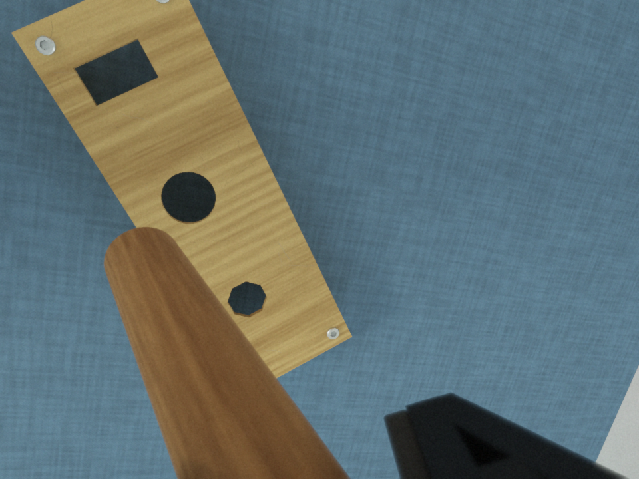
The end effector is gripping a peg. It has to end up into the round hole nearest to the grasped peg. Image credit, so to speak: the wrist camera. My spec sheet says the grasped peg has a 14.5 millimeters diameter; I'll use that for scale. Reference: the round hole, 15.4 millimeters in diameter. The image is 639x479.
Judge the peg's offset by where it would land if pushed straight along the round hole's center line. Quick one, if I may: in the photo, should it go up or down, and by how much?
Up, 3.6 mm
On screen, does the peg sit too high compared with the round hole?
No
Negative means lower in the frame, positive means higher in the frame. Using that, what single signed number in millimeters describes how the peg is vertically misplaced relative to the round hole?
-3.6 mm
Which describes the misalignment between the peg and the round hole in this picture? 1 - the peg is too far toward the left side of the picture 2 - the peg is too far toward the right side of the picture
1
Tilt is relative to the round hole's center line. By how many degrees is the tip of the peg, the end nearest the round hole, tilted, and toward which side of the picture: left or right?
17° to the left
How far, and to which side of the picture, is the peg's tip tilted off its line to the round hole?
17° to the left
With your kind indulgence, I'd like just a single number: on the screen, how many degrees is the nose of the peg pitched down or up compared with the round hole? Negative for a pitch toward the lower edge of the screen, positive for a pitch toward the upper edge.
+7°
